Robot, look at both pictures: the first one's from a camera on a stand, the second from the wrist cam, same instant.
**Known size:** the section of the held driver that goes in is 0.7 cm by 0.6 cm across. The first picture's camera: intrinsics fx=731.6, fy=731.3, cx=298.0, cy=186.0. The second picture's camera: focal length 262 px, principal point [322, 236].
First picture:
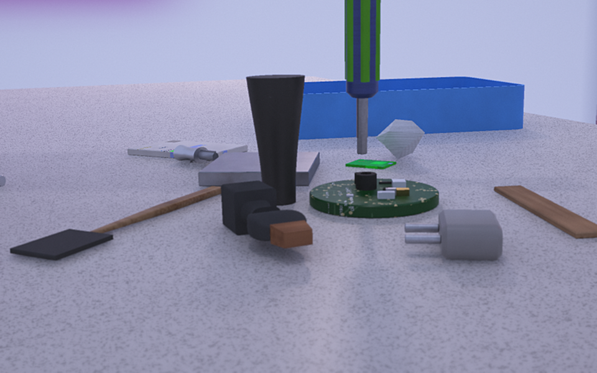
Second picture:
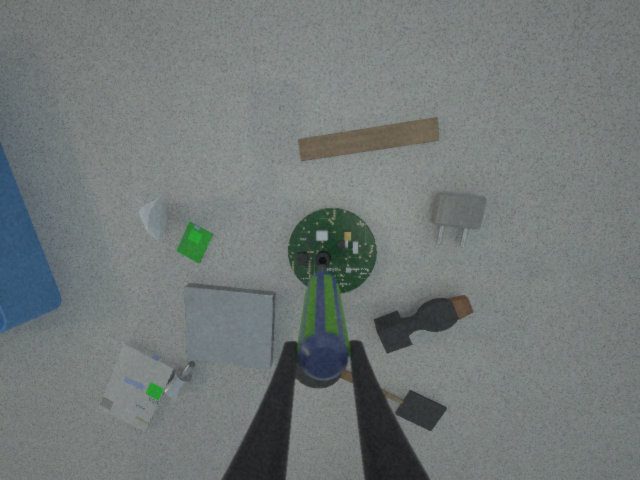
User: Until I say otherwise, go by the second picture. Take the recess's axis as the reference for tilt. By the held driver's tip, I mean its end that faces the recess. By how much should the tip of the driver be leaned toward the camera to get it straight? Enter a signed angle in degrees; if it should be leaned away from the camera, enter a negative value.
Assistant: 2°
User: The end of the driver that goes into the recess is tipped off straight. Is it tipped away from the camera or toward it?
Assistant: away
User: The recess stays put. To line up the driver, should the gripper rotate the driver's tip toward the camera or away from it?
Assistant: Rotate the tip 2° toward the camera.
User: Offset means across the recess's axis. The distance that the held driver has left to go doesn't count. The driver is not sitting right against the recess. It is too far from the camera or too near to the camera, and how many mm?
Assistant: Too far from the camera, by 2.2 mm.
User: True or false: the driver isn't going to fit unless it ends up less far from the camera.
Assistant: True
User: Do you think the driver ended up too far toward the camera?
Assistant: No
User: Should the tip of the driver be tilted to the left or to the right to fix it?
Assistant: The tip should be tilted to the right.
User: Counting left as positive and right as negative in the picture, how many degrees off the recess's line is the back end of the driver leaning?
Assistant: -5°
